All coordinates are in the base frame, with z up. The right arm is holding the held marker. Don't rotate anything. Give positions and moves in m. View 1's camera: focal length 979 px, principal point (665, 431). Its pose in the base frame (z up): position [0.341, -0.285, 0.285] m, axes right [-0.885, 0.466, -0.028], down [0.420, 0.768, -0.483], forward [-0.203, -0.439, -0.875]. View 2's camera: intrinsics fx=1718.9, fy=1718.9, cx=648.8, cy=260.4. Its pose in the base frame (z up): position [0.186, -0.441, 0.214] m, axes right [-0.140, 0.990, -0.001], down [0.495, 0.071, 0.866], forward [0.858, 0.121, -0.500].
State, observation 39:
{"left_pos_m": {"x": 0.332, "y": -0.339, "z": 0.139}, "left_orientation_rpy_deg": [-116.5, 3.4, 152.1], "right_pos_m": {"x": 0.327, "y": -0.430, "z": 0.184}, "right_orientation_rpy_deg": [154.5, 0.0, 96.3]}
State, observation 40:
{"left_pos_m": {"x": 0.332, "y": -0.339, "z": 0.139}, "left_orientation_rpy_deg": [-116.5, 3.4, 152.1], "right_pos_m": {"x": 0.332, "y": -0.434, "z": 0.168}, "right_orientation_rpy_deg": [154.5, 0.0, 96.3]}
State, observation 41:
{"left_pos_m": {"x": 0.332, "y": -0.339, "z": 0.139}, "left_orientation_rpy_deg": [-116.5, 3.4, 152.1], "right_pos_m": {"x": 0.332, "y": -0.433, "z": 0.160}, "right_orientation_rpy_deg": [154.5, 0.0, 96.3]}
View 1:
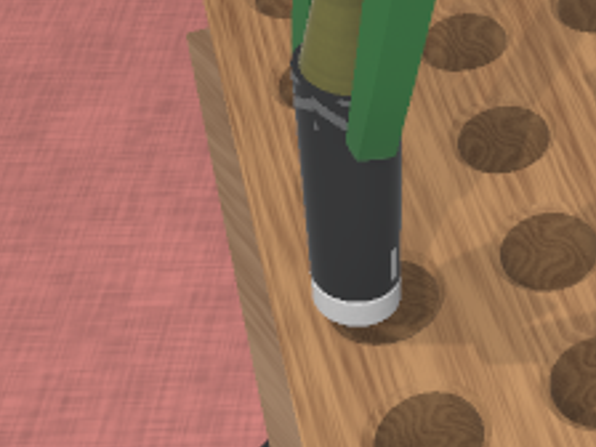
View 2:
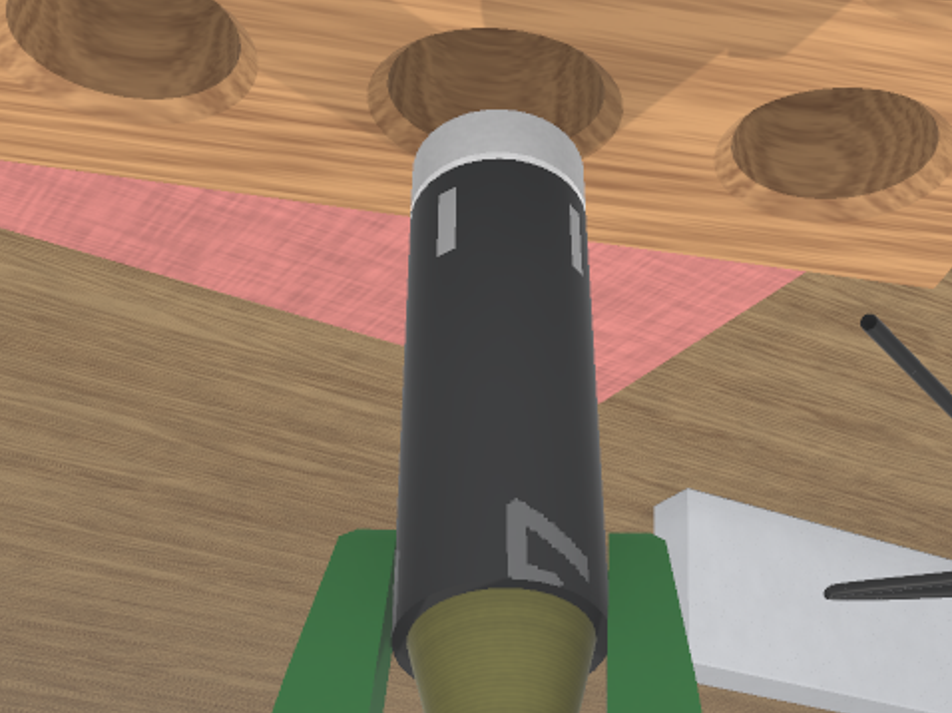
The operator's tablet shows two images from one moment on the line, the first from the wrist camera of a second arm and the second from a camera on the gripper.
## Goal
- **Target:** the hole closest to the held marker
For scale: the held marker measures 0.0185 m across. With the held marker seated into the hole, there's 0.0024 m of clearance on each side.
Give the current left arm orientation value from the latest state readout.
[-116.5, 3.4, 152.1]
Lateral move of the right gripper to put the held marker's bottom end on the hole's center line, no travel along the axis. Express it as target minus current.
{"x": -0.006, "y": -0.001, "z": 0.000}
